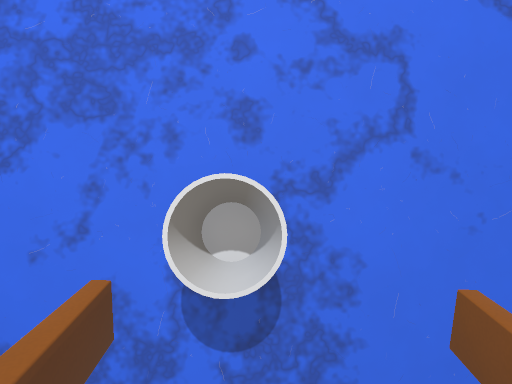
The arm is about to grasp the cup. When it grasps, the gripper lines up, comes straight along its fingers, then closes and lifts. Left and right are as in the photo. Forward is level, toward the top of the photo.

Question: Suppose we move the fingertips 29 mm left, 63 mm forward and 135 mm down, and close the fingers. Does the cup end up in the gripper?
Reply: No
